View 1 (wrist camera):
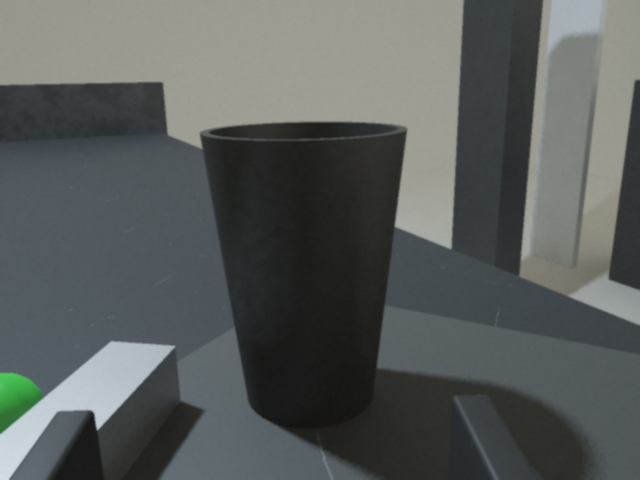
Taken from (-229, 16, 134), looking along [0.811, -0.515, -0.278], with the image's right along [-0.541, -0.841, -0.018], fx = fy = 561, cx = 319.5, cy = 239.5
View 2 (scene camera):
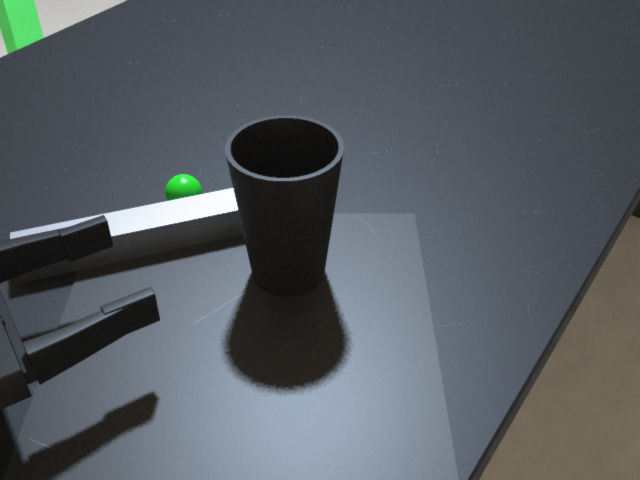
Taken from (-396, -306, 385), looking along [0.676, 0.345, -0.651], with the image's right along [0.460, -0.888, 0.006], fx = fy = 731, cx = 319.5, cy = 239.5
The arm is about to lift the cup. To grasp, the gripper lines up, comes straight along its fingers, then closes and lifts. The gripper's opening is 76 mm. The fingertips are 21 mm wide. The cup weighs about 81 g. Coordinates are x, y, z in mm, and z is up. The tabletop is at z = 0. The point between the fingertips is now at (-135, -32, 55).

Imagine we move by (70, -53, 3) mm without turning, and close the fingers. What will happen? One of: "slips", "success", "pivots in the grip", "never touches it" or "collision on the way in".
slips

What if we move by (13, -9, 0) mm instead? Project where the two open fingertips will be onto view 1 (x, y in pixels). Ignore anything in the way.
(129, 414) and (437, 402)

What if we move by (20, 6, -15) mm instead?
(68, 472) and (372, 459)
